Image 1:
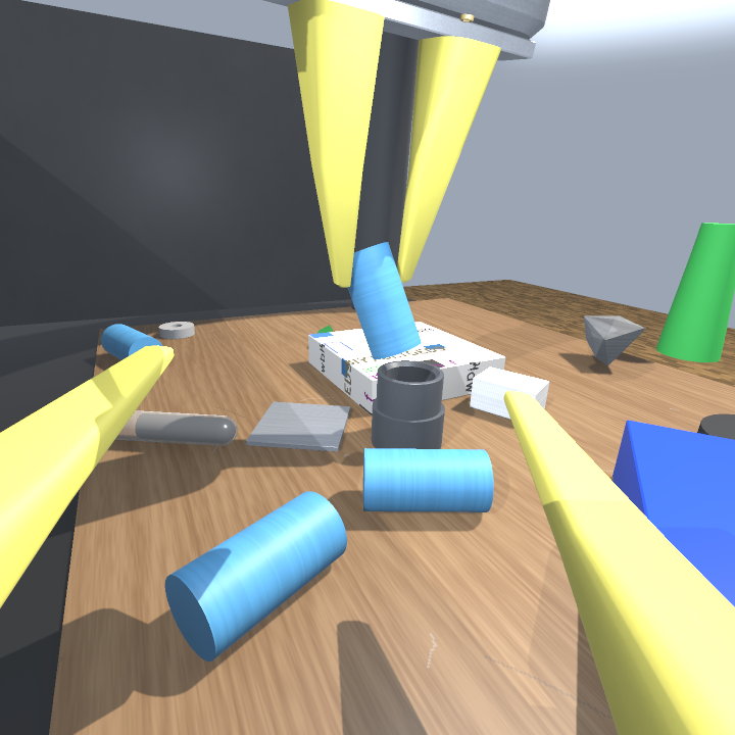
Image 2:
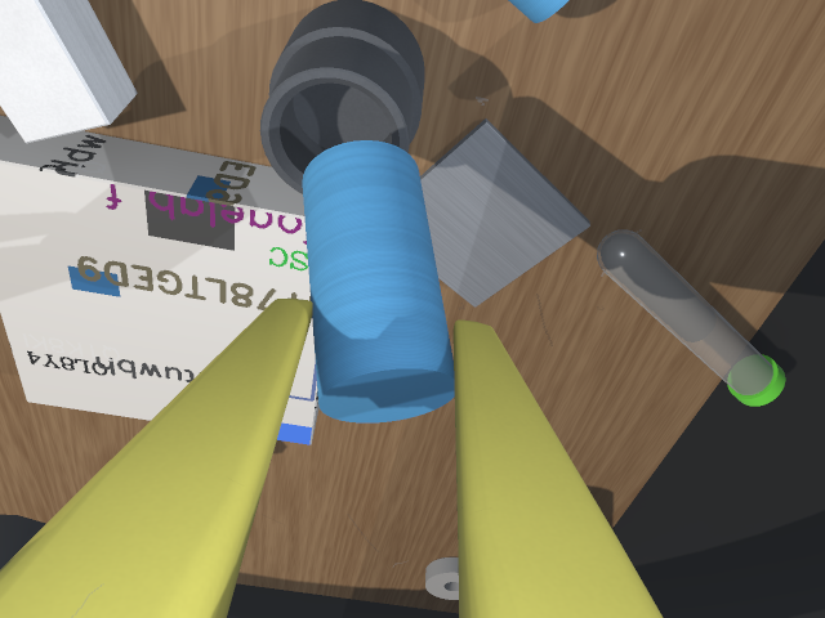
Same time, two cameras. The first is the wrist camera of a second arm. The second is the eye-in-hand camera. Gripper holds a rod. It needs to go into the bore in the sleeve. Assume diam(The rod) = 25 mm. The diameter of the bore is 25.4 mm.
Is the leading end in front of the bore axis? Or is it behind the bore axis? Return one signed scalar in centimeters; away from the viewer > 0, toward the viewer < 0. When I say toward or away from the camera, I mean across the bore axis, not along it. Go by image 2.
+0.09
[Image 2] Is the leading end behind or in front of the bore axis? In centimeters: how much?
0.09 cm behind
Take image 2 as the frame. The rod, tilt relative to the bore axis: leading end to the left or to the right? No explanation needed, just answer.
left
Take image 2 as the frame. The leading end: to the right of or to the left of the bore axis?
right
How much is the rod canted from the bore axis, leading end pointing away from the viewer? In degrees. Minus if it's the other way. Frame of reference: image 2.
-17
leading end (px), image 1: (396,350)
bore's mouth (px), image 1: (410,371)
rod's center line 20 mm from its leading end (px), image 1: (383,311)
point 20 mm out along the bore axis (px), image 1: (413,332)
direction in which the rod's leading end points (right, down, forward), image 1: [0.33, 0.93, 0.18]
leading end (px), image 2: (361,181)
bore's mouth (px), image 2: (334,141)
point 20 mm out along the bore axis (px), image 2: (320,188)
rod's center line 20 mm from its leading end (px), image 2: (371,259)
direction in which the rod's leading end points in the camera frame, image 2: [-0.14, -0.87, 0.48]
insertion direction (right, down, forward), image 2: [0.04, -0.66, 0.75]
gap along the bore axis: 1.17 cm
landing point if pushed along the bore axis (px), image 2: (367,155)
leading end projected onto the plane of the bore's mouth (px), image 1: (395,372)
